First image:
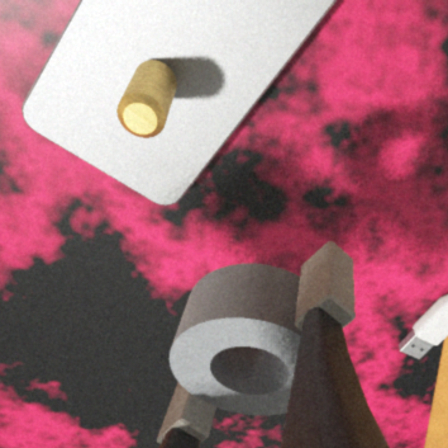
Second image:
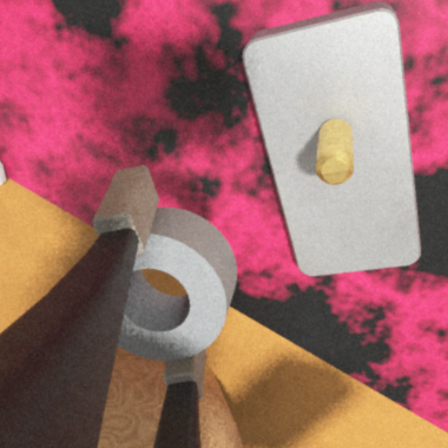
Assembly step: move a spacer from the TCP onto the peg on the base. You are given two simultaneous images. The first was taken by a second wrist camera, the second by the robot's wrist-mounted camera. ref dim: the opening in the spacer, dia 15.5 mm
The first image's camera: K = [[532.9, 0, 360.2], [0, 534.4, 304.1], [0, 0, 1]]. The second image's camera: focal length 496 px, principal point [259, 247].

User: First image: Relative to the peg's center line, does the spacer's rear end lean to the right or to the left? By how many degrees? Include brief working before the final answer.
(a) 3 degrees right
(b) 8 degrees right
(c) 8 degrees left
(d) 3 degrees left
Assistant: Leading end at [261, 316]
10 mm back along its center line: [253, 352]
If it were straight, that would be at [261, 349]
The difference has a component of 6.7 px to the left
At about 4.94 px/mm, that's 6.7 / 4.94 = 1.4 mm
Its rear end leans asin(1.4 / 10) = 8° that way, so its leading end points to the right
Answer: c

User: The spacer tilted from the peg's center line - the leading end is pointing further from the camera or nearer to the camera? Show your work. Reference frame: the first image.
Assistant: Leading end at [261, 316]
10 mm back along its center line: [253, 352]
If it were straight, that would be at [261, 349]
The difference has a component of 4.2 px further from the camera
At about 3.55 px/mm, that's 4.2 / 3.55 = 1.2 mm
Its rear end leans asin(1.2 / 10) = 7° that way, so its leading end points nearer to the camera
Answer: nearer

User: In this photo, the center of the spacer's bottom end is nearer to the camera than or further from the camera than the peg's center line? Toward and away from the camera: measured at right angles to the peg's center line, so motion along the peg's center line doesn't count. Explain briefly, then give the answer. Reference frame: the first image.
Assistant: The first image: leading end at [261, 316], peg at [140, 118]
The second image: leading end at [172, 267], peg at [334, 171]
Let g be the gap along the axis, d the offset away from the first image's camera, and s the offset to the right in the first image
s ≈ 32.1 mm
In the first image it looks 26.8 mm out along the axis: 0.42 g + 0.88 d - 0.24 s = 26.8
In the second image it looks 23.0 mm out along the axis: 0.45 g - 0.72 d + 0.53 s = 23.0
Solving: g = 43.1 mm, d = 18.6 mm
Answer: further
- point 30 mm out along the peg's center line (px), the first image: [115, 179]
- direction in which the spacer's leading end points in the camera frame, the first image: [0.02, -0.71, 0.71]
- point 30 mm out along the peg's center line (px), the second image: [332, 227]
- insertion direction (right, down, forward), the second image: [0.14, -0.58, 0.80]
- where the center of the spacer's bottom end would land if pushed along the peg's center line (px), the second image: [211, 181]
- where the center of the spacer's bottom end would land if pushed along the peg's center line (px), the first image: [259, 213]

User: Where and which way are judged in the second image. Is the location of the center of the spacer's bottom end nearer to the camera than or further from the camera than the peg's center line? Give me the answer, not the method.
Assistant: further

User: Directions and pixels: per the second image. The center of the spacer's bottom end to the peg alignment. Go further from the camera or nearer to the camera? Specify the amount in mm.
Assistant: 13.6 mm nearer
